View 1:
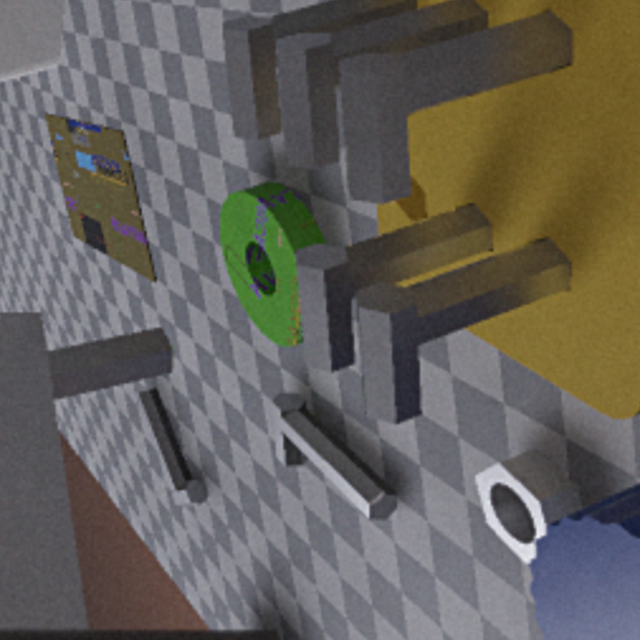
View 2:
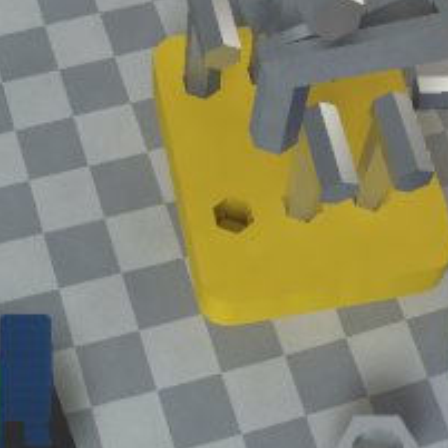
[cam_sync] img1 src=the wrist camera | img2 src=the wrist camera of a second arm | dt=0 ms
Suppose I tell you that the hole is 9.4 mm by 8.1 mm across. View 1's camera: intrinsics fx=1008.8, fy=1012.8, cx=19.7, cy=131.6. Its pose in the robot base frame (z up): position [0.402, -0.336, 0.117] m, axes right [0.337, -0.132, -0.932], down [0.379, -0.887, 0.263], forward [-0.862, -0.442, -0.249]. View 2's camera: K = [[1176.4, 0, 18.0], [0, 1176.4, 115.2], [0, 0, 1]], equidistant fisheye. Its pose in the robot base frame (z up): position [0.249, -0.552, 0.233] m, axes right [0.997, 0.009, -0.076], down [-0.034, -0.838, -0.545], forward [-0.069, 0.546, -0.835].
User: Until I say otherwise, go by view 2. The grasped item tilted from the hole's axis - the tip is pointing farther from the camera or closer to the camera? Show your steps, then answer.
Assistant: If it were straight, the grasped item would be seen about 33° from end-on
It's seen about 45° from end-on
Its tail end leans 45 - 33 = 12° farther from the camera, so its tip points closer to the camera
So: closer
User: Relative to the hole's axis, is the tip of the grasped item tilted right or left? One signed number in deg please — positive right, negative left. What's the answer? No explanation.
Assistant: -1
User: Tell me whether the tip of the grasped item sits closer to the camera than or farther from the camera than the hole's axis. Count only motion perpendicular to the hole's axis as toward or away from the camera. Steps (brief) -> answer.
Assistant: View 2: tip at [272, 138], hole at [233, 214]
View 1: tip at [162, 350], hole at [410, 198]
Let g be the gap along the axis, d the offset away from view 2's camera, and s the offset to the right in view 2
s ≈ 4.6 mm
In view 2 it looks 13.9 mm out along the axis: 0.48 g + 0.88 d - 0.02 s = 13.9
In view 1 it looks 45.5 mm out along the axis: 0.83 g - 0.44 d - 0.34 s = 45.5
Solving: g = 50.5 mm, d = -11.7 mm
So: closer
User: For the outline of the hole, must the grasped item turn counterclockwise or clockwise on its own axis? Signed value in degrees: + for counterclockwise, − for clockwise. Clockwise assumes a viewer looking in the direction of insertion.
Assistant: 0
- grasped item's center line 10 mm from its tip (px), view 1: [110, 362]
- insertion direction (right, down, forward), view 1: [0.93, -0.26, 0.25]
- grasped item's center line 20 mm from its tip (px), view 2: [290, 52]
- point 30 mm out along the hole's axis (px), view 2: [246, 140]
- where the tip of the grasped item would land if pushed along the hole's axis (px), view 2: [245, 266]
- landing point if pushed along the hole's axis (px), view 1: [413, 261]
